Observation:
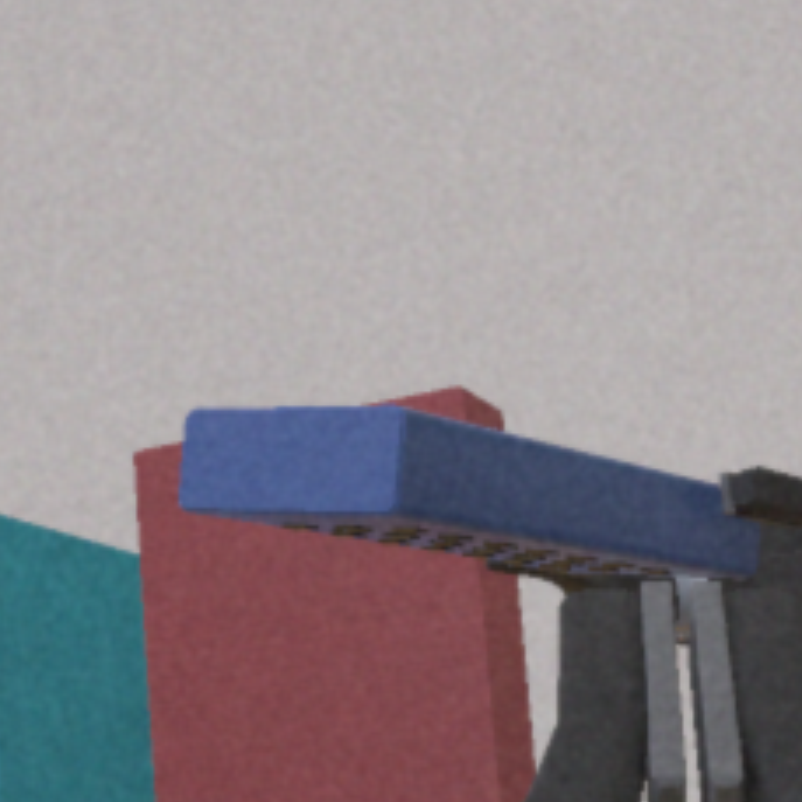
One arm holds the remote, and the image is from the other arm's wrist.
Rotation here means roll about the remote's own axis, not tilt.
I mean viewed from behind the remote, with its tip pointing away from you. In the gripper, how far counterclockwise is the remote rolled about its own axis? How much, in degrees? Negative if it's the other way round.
13
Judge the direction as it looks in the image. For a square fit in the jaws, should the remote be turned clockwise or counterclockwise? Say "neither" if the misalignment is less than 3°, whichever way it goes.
Counterclockwise
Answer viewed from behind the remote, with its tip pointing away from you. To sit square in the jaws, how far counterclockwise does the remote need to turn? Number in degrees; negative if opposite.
-13
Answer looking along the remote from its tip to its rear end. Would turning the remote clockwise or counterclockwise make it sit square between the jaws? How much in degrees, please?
Counterclockwise, 13°
